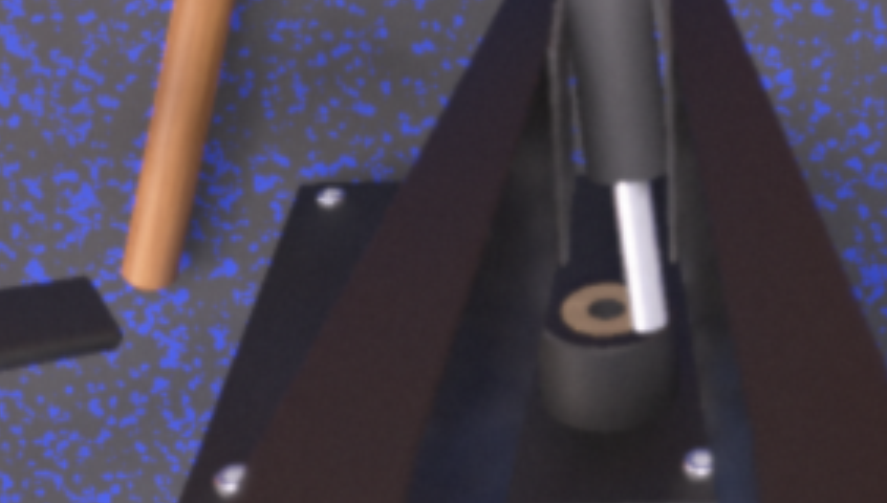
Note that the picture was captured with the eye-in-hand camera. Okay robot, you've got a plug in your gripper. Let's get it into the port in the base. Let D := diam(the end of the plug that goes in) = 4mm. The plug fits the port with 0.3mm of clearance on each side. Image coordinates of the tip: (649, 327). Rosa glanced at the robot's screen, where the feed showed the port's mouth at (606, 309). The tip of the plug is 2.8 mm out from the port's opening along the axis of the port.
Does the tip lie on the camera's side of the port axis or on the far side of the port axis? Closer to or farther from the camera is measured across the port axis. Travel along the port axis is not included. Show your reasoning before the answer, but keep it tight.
Tip at (649, 327), port at (606, 309)
Gap along the axis ≈ 2.8 mm
Pushed straight in, it lands at (650, 350)
Its miss has a component of 43.1 px towards the camera
Scale that way ≈ 5.05 px/mm
Offset = 43.1 / 5.05 = 8.5 mm
So: Camera's side
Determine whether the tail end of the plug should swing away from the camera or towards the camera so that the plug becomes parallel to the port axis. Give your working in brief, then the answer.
Tip at (649, 327)
30 mm back along its center line: (615, 63)
If it were straight, that would be at (640, 79)
The difference has a component of 23.2 px away from the camera
At about 4.05 px/mm, that's 23.2 / 4.05 = 5.7 mm
Its tail end leans asin(5.7 / 30) = 11° that way, so its tip points towards the camera
So: Towards
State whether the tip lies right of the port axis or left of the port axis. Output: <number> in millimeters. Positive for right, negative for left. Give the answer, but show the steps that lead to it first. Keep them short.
Tip at (649, 327), port at (606, 309)
Gap along the axis ≈ 2.8 mm
Pushed straight in, it lands at (650, 350)
Its miss has a component of 42.3 px right
Scale that way ≈ 8.88 px/mm
Offset = 42.3 / 8.88 = 4.8 mm
So: +4.8
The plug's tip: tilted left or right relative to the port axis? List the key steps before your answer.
Tip at (649, 327)
30 mm back along its center line: (615, 63)
If it were straight, that would be at (640, 79)
The difference has a component of 23.7 px left
At about 9.41 px/mm, that's 23.7 / 9.41 = 2.5 mm
Its tail end leans asin(2.5 / 30) = 5° that way, so its tip points right
So: Right
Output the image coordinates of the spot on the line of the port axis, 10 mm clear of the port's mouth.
(603, 232)
